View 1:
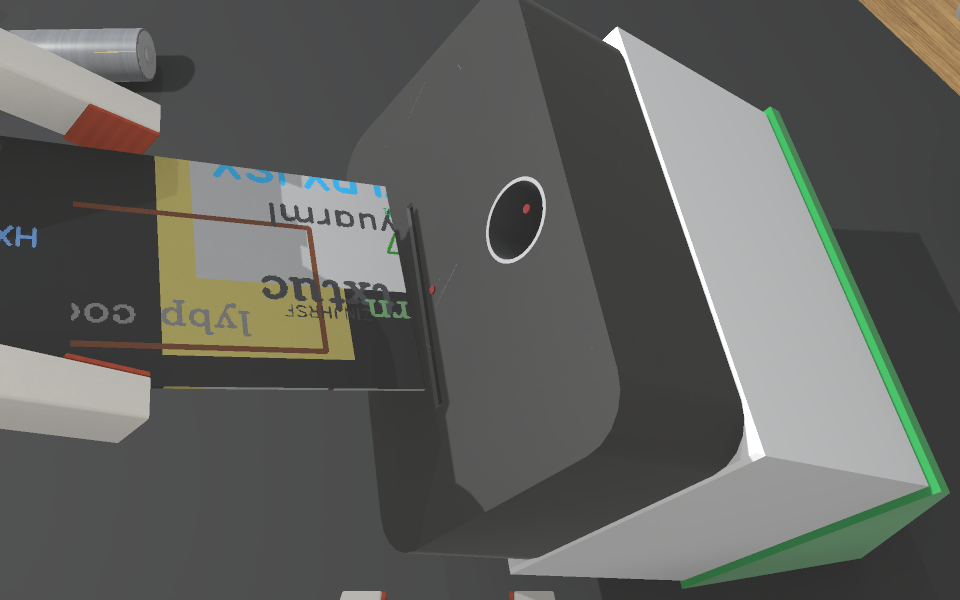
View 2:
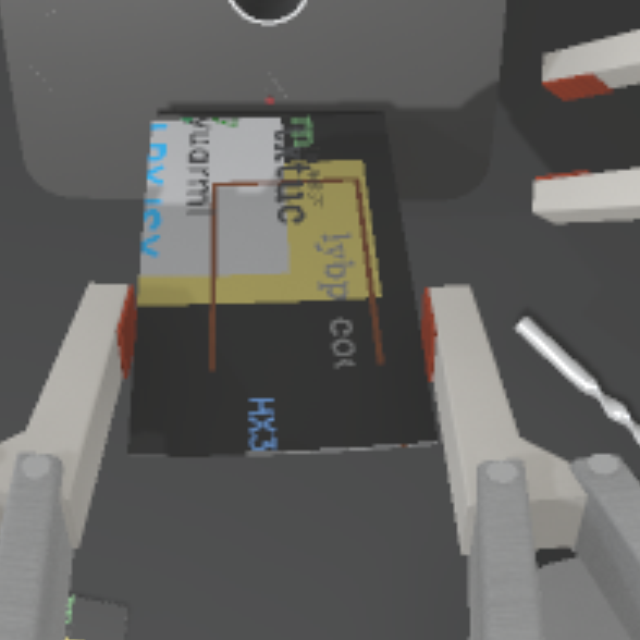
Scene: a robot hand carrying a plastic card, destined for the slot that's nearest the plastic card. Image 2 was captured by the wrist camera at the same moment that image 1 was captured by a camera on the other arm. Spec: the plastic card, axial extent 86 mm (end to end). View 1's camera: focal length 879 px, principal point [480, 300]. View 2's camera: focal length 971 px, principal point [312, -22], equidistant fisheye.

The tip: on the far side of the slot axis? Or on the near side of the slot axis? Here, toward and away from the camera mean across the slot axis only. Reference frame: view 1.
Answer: Near side
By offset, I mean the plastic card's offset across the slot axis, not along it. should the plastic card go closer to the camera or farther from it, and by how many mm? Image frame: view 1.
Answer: farther from the camera, 3.0 mm
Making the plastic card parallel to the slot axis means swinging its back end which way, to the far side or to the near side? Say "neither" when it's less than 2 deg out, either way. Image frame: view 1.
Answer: Near side
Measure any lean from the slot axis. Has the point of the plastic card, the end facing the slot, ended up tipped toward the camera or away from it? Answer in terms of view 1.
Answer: Toward the camera
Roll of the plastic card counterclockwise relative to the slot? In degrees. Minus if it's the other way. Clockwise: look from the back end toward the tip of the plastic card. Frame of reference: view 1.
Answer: 0
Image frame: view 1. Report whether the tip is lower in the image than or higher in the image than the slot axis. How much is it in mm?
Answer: 2.5 mm higher
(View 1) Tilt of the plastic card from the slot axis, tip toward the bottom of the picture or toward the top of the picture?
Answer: Up
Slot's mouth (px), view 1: [422, 298]
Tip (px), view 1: [404, 282]
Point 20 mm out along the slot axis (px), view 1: [349, 279]
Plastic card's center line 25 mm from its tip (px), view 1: [296, 274]
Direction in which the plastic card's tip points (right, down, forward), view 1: [0.87, 0.06, 0.49]
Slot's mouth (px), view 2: [270, 114]
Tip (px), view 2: [268, 118]
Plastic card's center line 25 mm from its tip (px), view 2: [271, 198]
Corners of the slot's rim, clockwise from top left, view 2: [162, 111], [379, 112], [378, 116], [162, 116]
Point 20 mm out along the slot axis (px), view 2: [267, 161]
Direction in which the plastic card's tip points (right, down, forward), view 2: [-0.06, -0.57, 0.82]
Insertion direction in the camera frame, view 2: [0.00, -0.40, 0.92]
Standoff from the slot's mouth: 8.0 mm
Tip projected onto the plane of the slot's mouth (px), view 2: [269, 100]
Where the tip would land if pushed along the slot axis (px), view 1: [432, 290]
